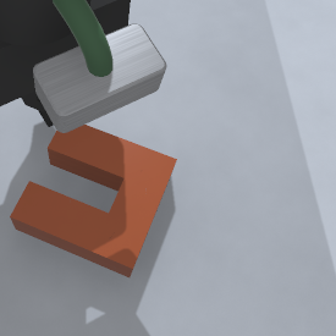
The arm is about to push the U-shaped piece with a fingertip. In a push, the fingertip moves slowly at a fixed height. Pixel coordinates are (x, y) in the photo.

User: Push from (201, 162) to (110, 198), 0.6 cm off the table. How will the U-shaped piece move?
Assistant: It slides along with almost no turn.
